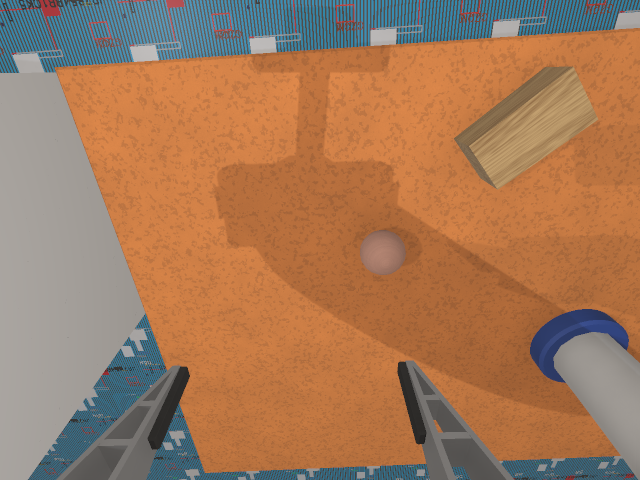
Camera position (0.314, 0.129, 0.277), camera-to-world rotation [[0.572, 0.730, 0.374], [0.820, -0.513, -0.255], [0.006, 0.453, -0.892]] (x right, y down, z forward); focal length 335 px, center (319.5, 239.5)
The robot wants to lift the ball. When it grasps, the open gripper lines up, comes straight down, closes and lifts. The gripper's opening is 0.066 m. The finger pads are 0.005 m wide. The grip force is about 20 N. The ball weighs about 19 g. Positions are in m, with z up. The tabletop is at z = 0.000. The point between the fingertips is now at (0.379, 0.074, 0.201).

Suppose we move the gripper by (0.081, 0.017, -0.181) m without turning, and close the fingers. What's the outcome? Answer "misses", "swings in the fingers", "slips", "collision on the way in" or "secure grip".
secure grip
